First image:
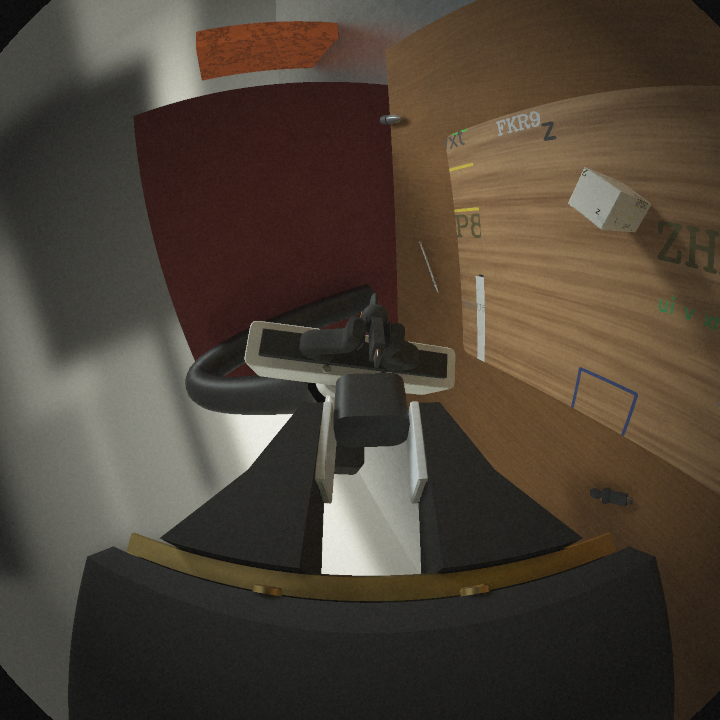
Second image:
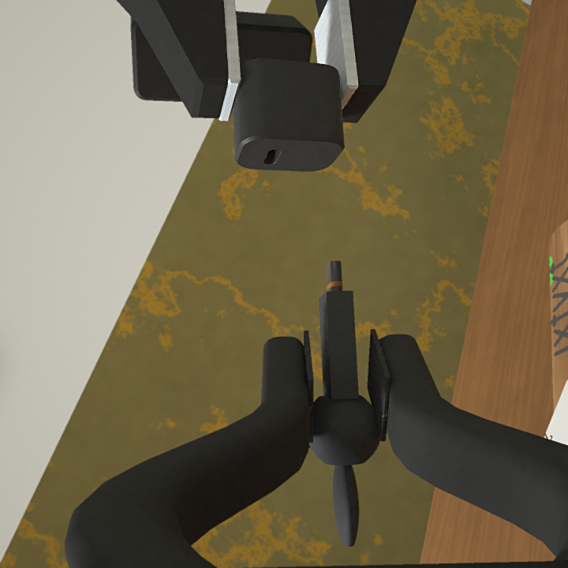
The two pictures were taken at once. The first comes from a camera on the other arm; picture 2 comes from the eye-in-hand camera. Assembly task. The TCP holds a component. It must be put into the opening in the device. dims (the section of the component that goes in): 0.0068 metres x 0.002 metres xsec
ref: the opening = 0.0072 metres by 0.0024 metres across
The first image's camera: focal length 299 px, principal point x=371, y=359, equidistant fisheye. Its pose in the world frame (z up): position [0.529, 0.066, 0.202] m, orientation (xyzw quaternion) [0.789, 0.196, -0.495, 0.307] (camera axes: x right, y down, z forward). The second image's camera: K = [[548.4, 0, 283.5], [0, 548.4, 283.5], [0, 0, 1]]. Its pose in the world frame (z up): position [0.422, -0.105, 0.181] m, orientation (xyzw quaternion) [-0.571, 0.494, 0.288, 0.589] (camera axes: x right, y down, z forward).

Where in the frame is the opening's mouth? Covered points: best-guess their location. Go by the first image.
x=359, y=388
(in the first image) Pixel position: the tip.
x=377, y=362
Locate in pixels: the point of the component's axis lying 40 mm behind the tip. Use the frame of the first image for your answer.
x=373, y=304
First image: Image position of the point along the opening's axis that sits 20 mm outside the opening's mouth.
x=359, y=347
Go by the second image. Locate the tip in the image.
x=333, y=264
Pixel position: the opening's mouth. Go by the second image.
x=272, y=157
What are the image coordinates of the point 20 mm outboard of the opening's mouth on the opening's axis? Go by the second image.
x=277, y=254
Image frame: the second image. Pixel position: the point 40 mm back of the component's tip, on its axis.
x=345, y=503
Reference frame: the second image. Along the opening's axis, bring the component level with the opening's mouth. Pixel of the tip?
x=324, y=132
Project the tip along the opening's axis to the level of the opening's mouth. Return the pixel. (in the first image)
x=381, y=411
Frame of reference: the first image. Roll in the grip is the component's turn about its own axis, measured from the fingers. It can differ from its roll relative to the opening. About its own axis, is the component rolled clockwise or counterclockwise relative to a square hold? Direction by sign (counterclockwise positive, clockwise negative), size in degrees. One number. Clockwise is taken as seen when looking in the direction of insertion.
-3
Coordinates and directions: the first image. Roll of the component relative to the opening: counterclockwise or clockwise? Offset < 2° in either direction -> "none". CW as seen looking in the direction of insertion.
counterclockwise
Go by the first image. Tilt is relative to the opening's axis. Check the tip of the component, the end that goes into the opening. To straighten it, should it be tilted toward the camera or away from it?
Toward the camera
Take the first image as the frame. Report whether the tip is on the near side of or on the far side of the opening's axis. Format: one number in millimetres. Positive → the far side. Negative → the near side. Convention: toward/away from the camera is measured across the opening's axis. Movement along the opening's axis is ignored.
12
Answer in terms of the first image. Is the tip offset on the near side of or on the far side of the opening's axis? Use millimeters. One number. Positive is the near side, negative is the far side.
-12
